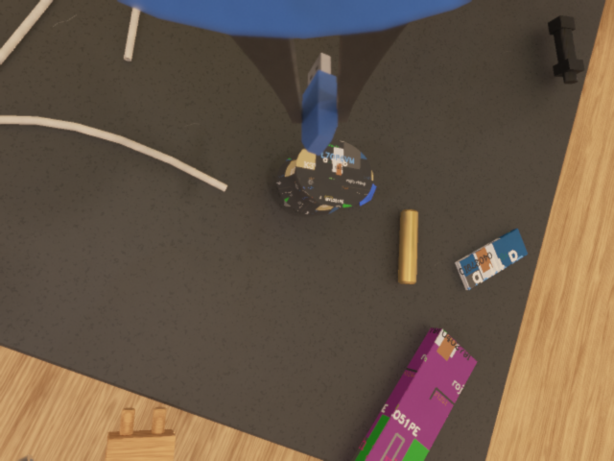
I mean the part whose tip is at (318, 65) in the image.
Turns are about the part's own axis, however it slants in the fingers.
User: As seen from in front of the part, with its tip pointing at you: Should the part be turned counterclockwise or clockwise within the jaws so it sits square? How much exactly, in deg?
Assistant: clockwise, 28°
